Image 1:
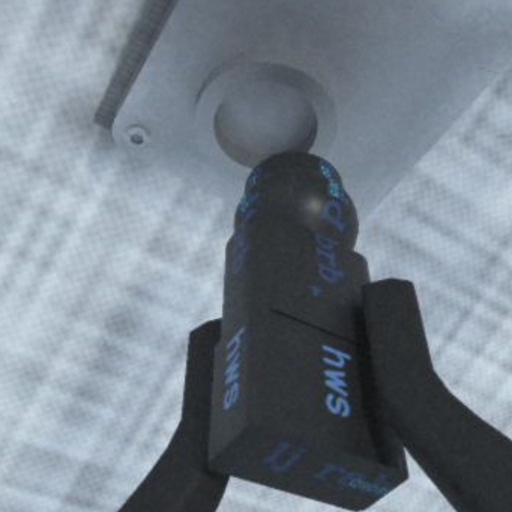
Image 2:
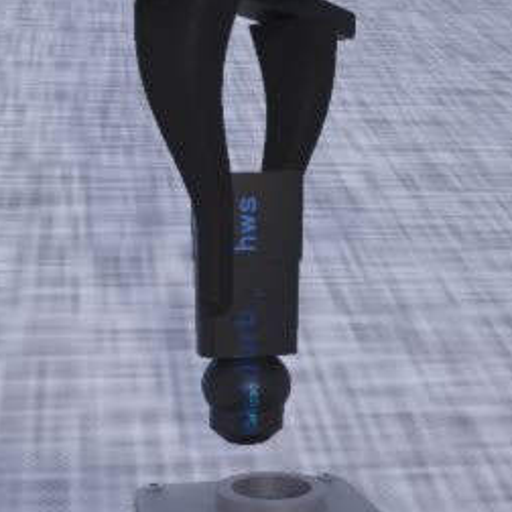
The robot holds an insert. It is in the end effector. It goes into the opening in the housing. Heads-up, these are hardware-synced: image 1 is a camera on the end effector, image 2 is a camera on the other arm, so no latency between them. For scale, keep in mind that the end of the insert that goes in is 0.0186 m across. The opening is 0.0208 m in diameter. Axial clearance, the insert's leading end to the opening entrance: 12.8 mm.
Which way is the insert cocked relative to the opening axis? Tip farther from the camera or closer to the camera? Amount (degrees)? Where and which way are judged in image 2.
1 degree farther
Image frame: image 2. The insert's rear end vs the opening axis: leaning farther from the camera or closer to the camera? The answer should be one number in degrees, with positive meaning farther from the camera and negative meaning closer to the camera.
-1
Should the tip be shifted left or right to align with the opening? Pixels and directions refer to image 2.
Right
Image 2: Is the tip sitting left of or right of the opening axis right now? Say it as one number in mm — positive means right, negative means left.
-6.4
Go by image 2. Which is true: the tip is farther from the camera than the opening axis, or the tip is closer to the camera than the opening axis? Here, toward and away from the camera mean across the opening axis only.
Closer
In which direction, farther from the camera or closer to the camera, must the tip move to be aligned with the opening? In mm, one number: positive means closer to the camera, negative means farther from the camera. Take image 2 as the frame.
-1.0
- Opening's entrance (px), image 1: [265, 128]
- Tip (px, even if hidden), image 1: [293, 182]
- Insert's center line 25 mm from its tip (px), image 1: [298, 271]
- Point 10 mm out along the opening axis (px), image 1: [265, 157]
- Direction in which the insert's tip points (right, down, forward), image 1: [-0.04, -0.69, 0.72]
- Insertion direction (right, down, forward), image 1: [-0.03, -0.70, 0.72]
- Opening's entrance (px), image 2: [271, 486]
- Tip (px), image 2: [246, 439]
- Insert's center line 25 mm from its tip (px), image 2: [246, 338]
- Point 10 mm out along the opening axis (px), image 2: [271, 449]
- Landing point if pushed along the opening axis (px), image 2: [246, 487]
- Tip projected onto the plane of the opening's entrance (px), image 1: [291, 144]
